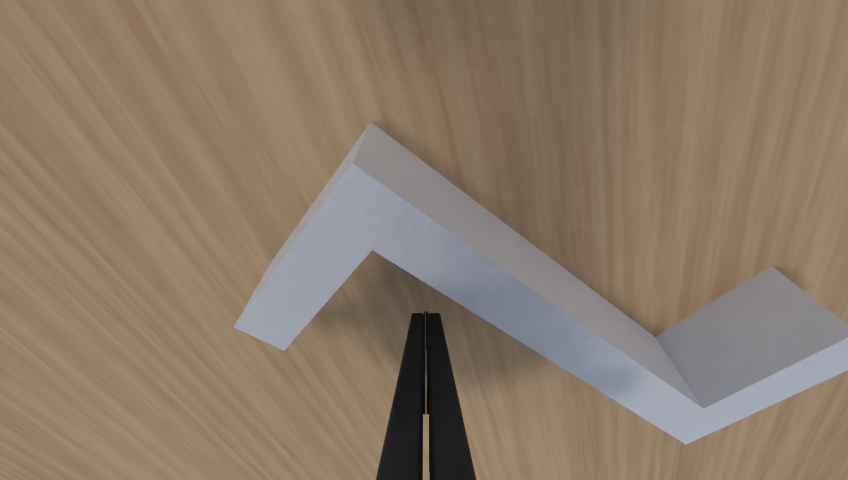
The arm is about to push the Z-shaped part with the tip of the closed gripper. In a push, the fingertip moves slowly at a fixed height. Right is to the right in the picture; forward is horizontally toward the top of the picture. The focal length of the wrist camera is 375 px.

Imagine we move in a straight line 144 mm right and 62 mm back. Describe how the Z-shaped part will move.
It slides along with almost no turn.

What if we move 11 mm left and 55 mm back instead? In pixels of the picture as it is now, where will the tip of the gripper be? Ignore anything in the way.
[402, 411]

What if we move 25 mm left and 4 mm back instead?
[361, 331]
